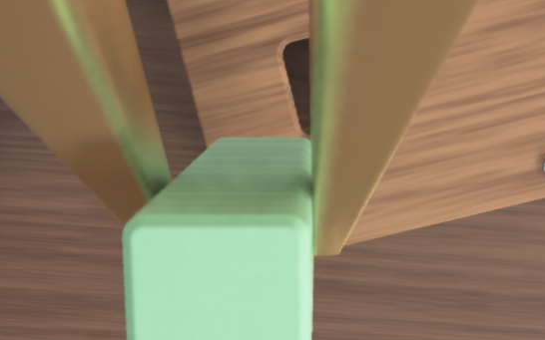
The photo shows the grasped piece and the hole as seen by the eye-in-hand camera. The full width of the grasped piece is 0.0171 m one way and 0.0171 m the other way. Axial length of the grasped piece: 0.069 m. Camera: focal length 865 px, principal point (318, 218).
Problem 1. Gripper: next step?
Turn the grasped piece 14° counterclockwise, as seen from its tail end. Shift the grasped piece 12.8 mm right and 17.3 mm toward the top of the picture. Then push it straight in.
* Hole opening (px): (337, 81)
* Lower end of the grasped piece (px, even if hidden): (263, 186)
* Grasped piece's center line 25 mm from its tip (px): (252, 215)
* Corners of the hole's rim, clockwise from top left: (278, 44), (374, 20), (396, 116), (302, 139)
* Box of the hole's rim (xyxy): [278, 20, 396, 139]
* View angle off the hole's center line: 3°
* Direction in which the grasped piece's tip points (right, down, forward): [0.00, -0.20, 0.98]
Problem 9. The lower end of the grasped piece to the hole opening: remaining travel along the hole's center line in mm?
Unclear from nearly end-on: about 2 to 19 mm. A look from the side would settle it.
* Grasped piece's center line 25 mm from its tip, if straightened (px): (252, 215)
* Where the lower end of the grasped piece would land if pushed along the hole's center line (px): (268, 176)
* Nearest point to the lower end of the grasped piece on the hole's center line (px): (339, 84)
